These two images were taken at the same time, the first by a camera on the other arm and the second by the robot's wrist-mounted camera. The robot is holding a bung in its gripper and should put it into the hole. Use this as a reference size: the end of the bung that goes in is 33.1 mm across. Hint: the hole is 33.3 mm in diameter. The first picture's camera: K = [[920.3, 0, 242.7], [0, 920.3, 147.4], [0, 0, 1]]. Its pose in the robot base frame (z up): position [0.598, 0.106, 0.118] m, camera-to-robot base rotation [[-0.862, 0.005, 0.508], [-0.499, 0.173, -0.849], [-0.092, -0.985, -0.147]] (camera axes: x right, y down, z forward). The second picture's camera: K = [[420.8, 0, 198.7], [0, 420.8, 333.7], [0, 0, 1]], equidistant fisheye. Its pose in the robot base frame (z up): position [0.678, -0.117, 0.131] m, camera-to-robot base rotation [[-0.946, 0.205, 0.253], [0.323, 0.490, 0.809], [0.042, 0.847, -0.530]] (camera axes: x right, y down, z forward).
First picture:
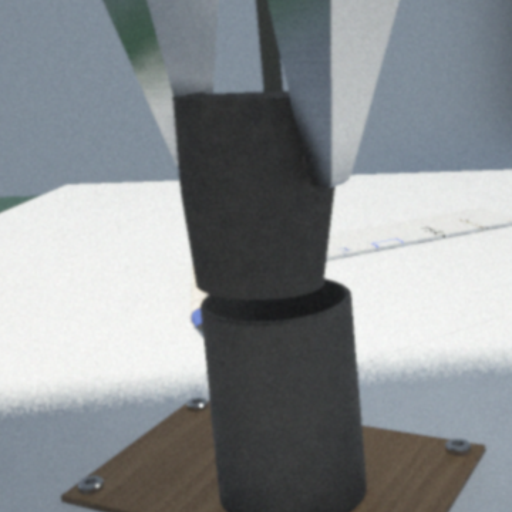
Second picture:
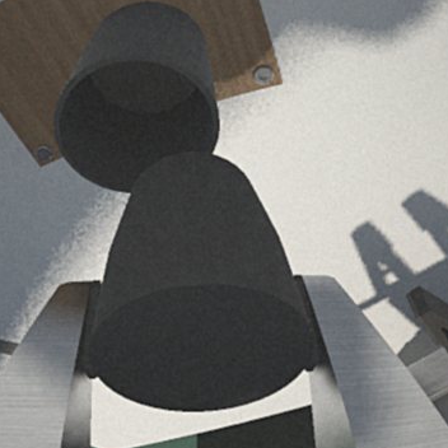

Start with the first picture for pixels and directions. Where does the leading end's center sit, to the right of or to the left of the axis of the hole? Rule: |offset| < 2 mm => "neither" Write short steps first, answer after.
Leading end at (259, 282), hole at (275, 297)
Gap along the axis ≈ 9.4 mm
Pushed straight in, it lands at (263, 324)
Its miss has a component of 14.1 px to the left
Scale that way ≈ 4.42 px/mm
Offset = 14.1 / 4.42 = 3.2 mm
So: Left

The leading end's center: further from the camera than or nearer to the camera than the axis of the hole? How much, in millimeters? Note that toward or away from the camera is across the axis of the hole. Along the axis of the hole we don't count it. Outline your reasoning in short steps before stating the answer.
The first picture: leading end at (259, 282), hole at (275, 297)
The second picture: leading end at (192, 206), hole at (135, 131)
Let g be the gap along the axis, d the offset away from the first picture's camera, and s the offset to the right in the first picture
s ≈ -3.2 mm
In the first picture it looks 3.4 mm out along the axis: 0.95 g + 0.31 d = 3.4
In the second picture it looks 14.5 mm across the axis (right is positive): -0.88 d + 0.48 s = 14.5
Solving: g = 9.5 mm, d = -18.2 mm
So: Nearer, 18.2 mm

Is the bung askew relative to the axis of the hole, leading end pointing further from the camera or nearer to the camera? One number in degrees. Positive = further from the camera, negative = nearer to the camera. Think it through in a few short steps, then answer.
If it were straight, the bung would be seen about 73° from end-on
It's seen about 76° from end-on
Its rear end leans 76 - 73 = 3° further from the camera, so its leading end points nearer to the camera
So: -3
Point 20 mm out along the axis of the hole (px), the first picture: (268, 214)
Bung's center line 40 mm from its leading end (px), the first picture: (255, 96)
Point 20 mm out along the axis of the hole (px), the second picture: (128, 186)
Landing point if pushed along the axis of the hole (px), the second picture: (191, 180)
